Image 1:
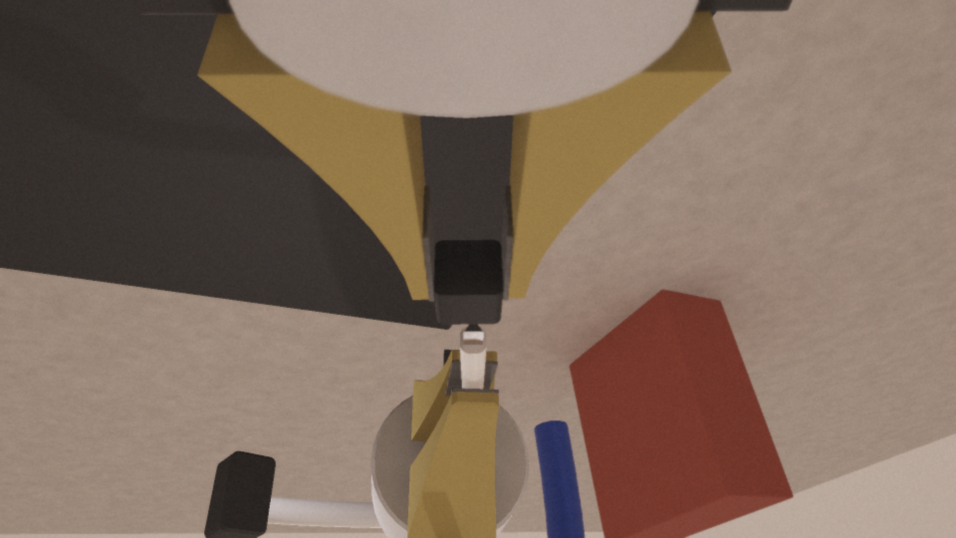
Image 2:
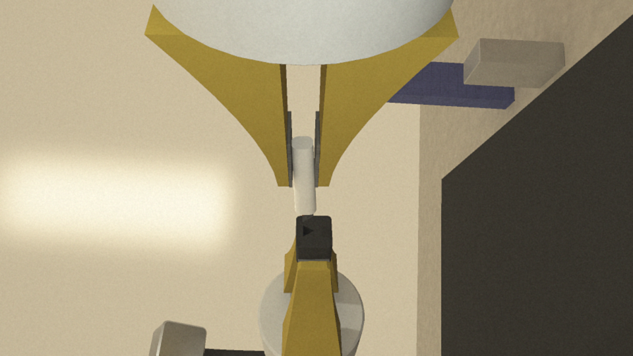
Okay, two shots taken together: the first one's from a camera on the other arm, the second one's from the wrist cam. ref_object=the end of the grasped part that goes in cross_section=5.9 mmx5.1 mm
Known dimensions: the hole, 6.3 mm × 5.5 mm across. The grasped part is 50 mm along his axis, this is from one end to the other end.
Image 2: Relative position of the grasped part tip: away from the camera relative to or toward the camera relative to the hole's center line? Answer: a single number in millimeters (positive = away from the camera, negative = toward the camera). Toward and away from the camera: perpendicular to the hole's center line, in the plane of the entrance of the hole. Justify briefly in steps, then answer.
Image 2: tip at (306, 216), hole at (306, 230)
Image 1: tip at (473, 326), hole at (468, 308)
Let g be the gap along the axis, d the offset away from image 2's camera, and s the offset to the right in image 2
s ≈ -0.3 mm
In image 2 it looks 6.5 mm out along the axis: 0.53 g + 0.85 d = 6.5
In image 1 it looks 1.2 mm across the axis (right is positive): 1.0 d - 0.01 s = 1.2
Solving: g = 10.3 mm, d = 1.2 mm
Final answer: 1.2
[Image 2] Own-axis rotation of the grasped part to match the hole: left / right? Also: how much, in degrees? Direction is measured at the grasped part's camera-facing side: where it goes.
0 deg
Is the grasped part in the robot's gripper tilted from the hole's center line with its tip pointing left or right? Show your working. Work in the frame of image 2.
Tip at (306, 216)
50 mm back along its center line: (302, 143)
If it were straight, that would be at (306, 142)
The difference has a component of 4.4 px left
At about 2.64 px/mm, that's 4.4 / 2.64 = 1.7 mm
Its back end leans asin(1.7 / 50) = 2° that way, so its tip points right
Final answer: Right
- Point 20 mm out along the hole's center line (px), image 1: (469, 341)
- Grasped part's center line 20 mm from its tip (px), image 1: (472, 358)
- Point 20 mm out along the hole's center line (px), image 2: (307, 207)
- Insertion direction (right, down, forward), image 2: [-0.02, 0.63, 0.78]
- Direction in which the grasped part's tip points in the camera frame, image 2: [0.01, 0.63, 0.78]
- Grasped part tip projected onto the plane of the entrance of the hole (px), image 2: (306, 228)
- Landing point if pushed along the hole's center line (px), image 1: (473, 309)
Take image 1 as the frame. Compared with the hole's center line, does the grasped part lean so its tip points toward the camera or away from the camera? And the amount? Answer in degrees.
2 deg away
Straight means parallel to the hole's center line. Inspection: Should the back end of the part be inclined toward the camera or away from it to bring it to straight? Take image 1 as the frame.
The back end should be inclined 2° away from the camera.
